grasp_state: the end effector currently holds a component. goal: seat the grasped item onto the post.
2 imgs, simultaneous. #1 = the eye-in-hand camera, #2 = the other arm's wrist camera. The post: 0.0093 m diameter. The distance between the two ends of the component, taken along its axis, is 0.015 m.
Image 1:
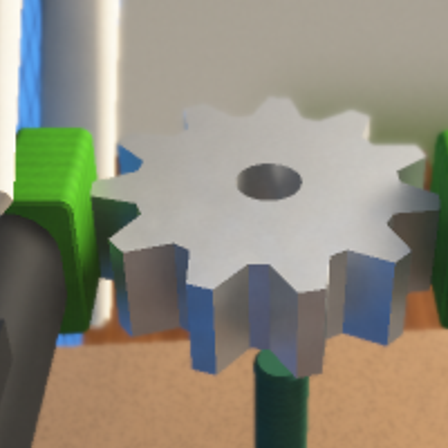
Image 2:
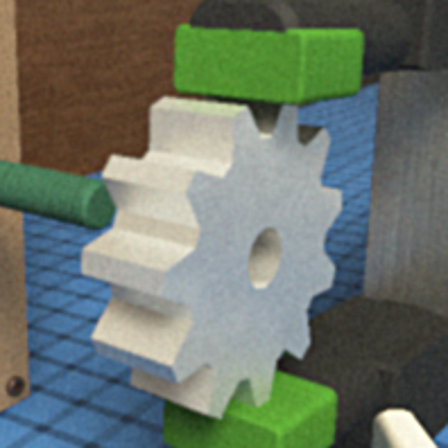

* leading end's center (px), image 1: [268, 262]
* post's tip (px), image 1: [281, 359]
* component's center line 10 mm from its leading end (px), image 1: [268, 210]
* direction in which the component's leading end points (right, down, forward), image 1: [-0.05, 0.80, 0.59]
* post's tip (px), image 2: [102, 206]
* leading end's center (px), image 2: [187, 239]
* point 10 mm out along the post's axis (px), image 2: [145, 216]
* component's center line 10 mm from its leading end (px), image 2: [237, 251]
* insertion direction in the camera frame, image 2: [-0.78, -0.14, 0.61]
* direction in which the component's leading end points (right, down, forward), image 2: [-0.78, -0.14, 0.61]
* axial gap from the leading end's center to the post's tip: 20 mm
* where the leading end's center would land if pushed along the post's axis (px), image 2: [98, 218]
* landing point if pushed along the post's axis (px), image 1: [269, 355]
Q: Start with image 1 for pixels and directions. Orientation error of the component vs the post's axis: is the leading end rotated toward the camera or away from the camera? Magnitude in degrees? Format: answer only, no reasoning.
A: 0 deg
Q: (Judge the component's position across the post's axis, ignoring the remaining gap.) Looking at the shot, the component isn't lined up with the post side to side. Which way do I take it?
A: Right
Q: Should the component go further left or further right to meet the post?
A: right
